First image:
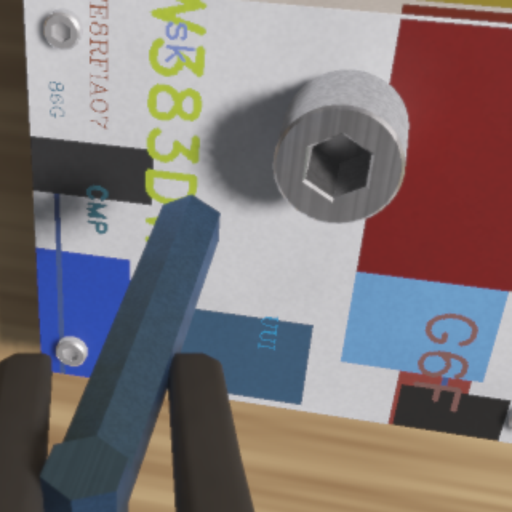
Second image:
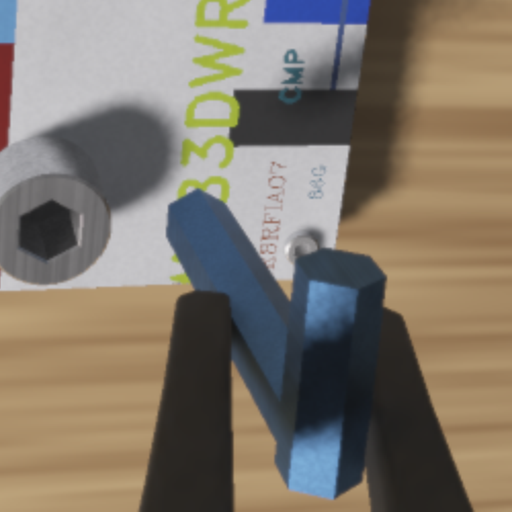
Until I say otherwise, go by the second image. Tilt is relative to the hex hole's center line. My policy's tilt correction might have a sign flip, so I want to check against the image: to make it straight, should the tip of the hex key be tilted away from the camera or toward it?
The tip should be tilted toward the camera.

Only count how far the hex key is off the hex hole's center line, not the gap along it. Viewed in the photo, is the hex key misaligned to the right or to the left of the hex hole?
Right

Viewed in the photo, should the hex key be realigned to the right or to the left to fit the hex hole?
Left

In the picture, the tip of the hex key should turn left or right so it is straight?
right

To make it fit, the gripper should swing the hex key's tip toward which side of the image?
Right

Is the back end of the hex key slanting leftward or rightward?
It slants rightward.
